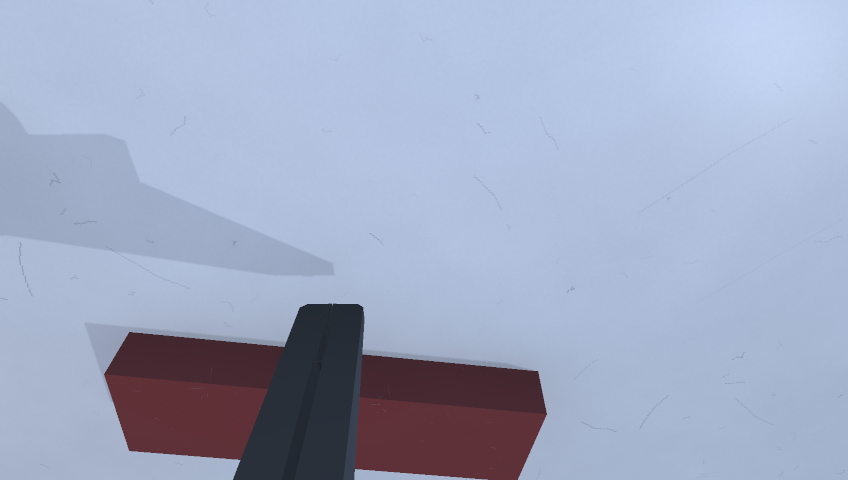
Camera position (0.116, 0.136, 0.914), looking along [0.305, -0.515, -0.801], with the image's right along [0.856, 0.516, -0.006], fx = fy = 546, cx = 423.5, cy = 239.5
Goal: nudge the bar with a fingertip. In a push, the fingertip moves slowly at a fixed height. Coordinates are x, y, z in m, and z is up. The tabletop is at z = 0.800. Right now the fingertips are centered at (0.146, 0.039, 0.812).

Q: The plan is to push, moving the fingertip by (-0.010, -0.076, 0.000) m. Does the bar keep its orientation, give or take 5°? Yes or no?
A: No

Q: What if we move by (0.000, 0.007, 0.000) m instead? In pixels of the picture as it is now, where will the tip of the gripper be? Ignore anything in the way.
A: (345, 290)

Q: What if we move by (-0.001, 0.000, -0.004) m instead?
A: (333, 296)
